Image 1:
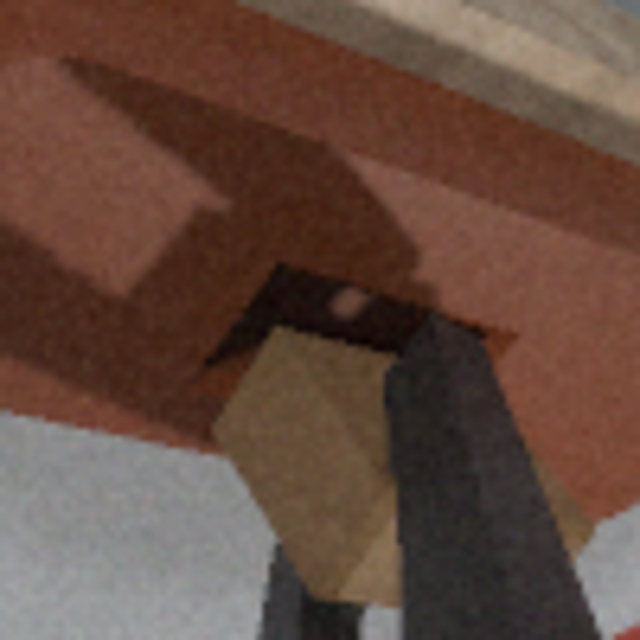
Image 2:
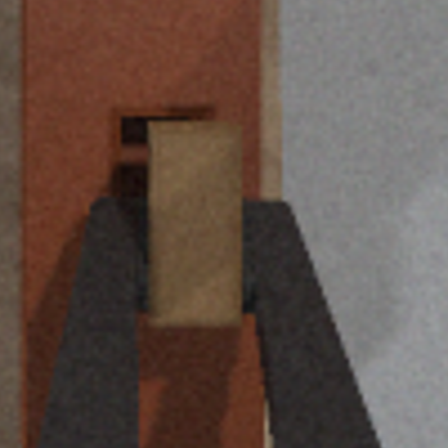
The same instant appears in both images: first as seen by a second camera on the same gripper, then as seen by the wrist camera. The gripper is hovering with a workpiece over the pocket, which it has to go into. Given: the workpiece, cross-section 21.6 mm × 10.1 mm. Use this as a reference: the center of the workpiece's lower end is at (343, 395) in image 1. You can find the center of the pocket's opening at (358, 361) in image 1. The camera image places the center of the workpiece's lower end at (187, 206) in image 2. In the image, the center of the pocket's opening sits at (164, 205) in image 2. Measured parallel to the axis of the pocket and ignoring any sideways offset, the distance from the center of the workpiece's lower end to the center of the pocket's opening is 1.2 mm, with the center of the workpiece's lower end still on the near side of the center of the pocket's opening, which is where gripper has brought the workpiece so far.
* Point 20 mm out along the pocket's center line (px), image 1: (448, 552)
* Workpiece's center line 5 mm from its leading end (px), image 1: (371, 434)
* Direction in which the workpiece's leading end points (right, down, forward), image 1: [-0.43, -0.58, 0.69]
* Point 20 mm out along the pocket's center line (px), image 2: (195, 232)
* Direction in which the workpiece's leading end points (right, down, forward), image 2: [-0.02, 0.07, 1.00]
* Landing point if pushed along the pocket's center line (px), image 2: (185, 205)
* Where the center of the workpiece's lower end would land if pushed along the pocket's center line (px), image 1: (338, 384)

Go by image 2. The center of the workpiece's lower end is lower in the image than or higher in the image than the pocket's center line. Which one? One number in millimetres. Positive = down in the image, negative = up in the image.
0.1

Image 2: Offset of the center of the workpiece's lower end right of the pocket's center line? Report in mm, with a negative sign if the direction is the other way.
2.8

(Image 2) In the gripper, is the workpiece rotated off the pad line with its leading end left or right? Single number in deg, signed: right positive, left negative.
0

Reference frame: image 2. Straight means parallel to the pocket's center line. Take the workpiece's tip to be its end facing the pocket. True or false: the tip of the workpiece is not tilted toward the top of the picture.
True

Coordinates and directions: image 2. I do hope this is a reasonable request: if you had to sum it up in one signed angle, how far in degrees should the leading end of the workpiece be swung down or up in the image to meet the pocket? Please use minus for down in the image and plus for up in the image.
+3°

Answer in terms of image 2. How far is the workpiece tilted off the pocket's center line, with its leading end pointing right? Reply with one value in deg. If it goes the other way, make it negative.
8
